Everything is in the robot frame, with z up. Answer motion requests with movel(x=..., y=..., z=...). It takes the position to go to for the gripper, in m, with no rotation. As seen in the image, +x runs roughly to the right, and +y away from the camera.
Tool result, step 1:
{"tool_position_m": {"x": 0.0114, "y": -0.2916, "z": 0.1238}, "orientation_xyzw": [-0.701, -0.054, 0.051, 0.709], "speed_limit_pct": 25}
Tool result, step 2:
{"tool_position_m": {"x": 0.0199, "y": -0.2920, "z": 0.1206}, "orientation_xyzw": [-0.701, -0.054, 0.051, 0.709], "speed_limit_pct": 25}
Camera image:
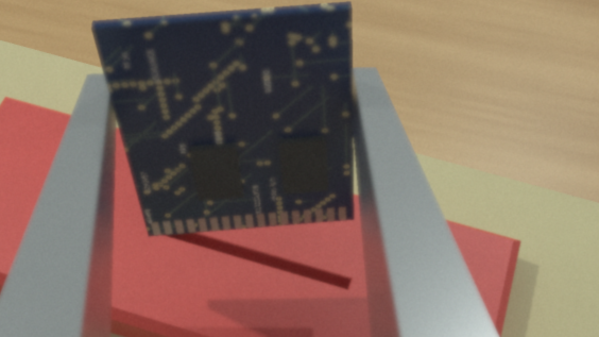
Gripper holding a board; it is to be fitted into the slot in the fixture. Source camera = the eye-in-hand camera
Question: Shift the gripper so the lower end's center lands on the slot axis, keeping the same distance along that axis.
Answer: movel(x=0.0206, y=-0.2886, z=0.1206)
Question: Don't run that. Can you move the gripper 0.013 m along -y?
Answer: movel(x=0.0199, y=-0.3050, z=0.1206)
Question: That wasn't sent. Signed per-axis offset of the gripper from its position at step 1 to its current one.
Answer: {"x": 0.0085, "y": -0.0004, "z": -0.0032}
